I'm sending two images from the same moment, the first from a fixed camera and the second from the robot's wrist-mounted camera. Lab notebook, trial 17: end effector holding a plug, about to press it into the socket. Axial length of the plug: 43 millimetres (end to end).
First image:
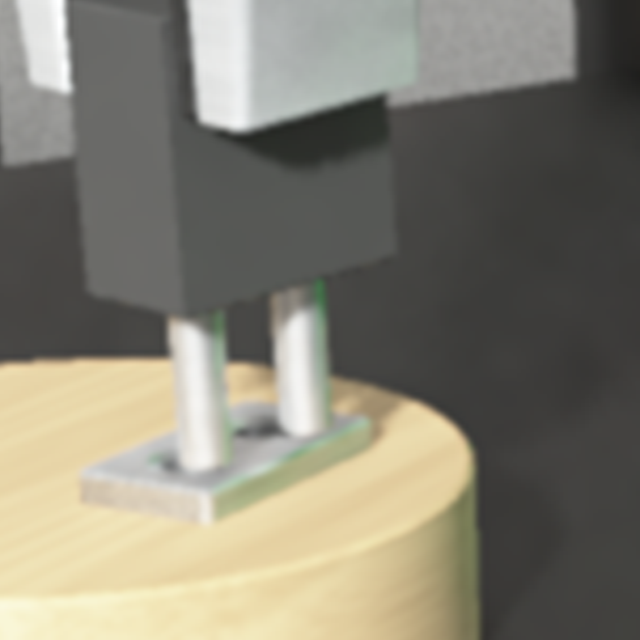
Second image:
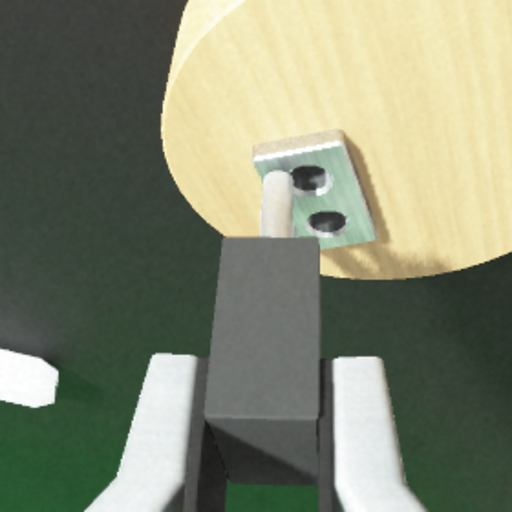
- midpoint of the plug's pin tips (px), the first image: (257, 442)
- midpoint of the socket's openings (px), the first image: (228, 442)
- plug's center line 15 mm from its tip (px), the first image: (245, 286)
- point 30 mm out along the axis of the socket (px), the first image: (211, 126)
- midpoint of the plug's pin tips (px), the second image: (280, 205)
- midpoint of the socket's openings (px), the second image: (318, 203)
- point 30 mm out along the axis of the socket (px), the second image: (321, 369)
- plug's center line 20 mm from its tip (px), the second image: (275, 310)
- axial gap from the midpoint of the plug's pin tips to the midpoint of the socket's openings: 1.6 mm
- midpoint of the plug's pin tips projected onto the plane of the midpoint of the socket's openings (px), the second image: (280, 198)
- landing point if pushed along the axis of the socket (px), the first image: (258, 459)
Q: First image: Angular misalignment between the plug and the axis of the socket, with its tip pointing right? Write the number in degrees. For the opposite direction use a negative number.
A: 1
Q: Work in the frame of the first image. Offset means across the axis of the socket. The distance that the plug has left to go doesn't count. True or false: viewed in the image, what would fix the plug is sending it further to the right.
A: False
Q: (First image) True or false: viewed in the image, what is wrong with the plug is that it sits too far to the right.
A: True
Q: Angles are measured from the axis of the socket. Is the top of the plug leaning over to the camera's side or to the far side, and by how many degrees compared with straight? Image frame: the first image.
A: To the camera's side, 2 degrees.
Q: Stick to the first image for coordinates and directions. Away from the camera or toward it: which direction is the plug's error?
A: Toward the camera.
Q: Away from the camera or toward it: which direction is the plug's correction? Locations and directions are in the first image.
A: Away from the camera.
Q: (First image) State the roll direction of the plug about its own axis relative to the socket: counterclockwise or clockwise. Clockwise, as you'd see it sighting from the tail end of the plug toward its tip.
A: clockwise
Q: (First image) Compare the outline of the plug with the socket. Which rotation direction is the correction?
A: Counterclockwise
